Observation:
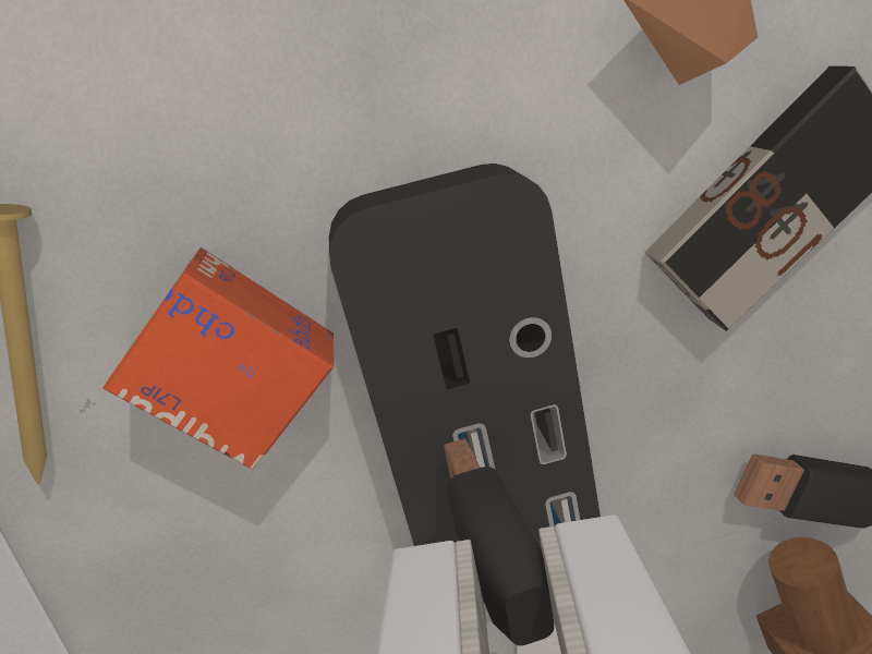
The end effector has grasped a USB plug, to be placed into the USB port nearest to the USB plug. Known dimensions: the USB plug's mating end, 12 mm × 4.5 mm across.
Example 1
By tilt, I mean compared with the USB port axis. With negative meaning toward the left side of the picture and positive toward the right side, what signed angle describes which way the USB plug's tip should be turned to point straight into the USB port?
+4°
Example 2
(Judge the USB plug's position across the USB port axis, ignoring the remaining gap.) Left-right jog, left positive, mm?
-3.7 mm
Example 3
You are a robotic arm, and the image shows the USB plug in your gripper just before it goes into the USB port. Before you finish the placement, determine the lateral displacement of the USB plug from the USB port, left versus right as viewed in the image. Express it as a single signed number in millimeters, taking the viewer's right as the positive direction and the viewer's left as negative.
-3.7 mm
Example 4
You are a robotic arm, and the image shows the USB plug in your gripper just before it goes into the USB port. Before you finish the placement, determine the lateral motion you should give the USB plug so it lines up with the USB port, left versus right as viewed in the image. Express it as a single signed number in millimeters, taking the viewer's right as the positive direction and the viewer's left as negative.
+3.7 mm
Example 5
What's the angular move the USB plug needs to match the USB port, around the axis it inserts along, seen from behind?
2 degrees counterclockwise
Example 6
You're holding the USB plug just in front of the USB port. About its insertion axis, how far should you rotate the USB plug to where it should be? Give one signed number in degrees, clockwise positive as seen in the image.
-2°
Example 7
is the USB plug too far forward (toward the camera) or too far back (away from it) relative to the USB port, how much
too far forward, 2.4 mm
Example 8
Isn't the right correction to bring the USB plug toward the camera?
No
